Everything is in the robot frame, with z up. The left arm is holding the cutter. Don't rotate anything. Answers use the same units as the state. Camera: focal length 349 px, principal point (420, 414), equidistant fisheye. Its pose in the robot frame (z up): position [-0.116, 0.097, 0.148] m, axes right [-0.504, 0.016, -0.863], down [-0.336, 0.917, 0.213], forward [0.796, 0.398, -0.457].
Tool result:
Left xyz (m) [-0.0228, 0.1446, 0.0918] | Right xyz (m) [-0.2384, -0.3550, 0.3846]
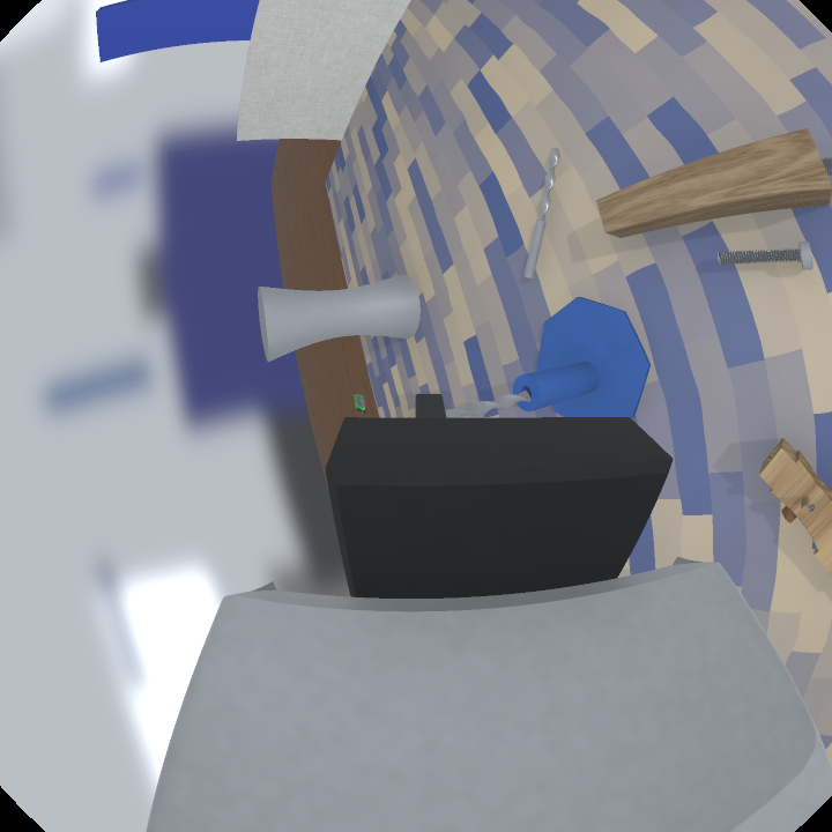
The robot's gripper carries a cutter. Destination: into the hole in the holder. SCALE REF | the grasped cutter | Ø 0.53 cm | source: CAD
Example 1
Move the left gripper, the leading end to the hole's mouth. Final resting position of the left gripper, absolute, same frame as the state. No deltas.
[-0.0217, 0.1437, 0.0917]
